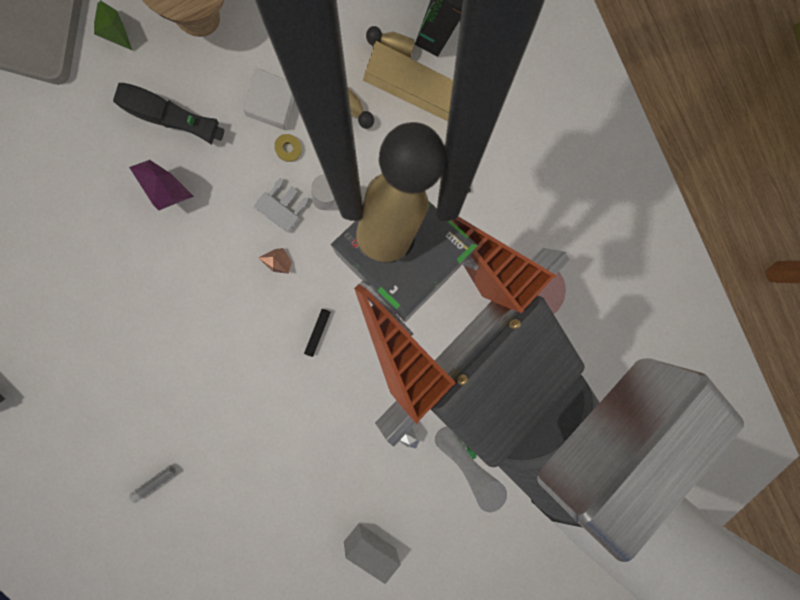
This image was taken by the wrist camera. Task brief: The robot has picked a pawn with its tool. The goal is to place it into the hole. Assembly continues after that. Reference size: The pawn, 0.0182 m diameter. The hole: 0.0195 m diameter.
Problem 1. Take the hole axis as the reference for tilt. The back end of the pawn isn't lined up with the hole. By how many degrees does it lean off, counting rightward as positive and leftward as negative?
+13.9°
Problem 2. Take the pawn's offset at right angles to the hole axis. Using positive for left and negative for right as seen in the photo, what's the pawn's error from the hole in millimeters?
+1.8 mm
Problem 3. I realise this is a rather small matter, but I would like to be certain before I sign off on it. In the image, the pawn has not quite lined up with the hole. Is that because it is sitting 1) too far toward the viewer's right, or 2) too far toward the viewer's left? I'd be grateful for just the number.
2
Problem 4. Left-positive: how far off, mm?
1.8 mm
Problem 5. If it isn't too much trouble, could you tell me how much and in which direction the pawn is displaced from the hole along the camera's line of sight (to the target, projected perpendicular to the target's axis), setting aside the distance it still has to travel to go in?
3.9 mm toward the camera
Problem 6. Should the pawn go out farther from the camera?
Yes
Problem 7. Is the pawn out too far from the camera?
No
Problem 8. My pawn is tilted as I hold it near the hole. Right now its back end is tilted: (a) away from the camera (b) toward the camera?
a
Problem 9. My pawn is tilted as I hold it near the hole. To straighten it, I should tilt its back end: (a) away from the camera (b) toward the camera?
b
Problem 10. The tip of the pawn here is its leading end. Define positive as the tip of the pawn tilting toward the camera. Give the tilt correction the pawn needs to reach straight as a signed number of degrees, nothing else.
-9.5
